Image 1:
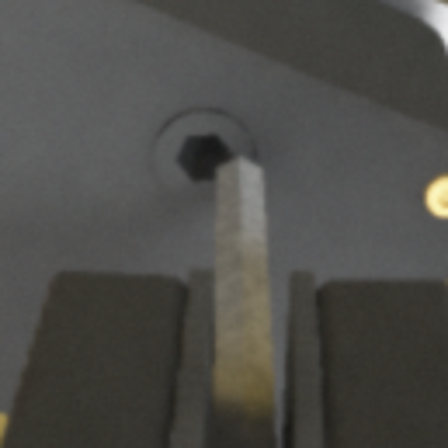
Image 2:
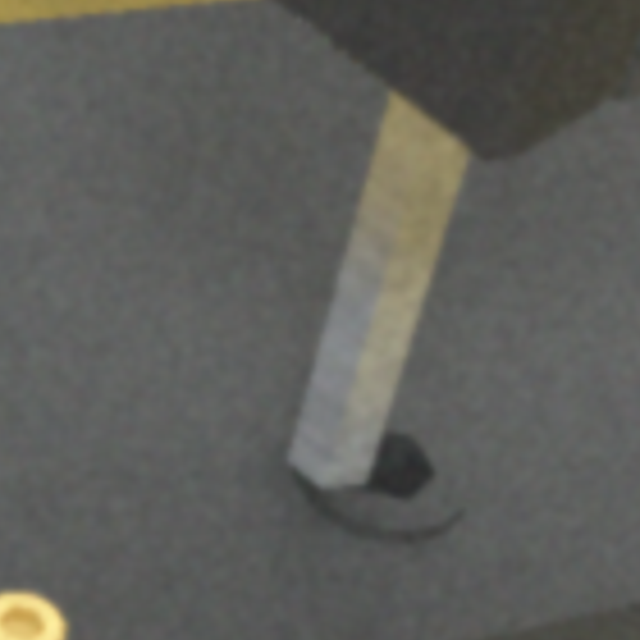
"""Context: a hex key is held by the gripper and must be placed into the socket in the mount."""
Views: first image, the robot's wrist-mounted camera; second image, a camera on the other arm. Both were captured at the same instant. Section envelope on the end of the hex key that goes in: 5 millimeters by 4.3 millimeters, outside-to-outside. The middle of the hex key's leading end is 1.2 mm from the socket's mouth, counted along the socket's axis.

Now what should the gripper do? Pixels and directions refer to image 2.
Swing the hex key's tail end 2° to the far side, pivoting on its tip. Twist it 23° clockwise, as seen from its tail end. Move the hex key 2.9 mm right and 2.3 mm to the far side. Then slide it straight in.
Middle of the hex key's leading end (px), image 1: (239, 178)
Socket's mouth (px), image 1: (204, 158)
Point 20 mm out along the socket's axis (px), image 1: (191, 264)
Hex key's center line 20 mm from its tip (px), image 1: (241, 287)
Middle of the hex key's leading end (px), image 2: (330, 459)
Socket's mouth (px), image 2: (385, 462)
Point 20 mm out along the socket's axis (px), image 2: (478, 189)
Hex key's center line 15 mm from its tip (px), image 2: (389, 260)
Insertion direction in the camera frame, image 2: [-0.26, 0.66, 0.70]
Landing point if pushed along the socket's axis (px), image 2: (325, 474)
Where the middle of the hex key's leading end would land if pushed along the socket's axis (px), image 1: (239, 172)
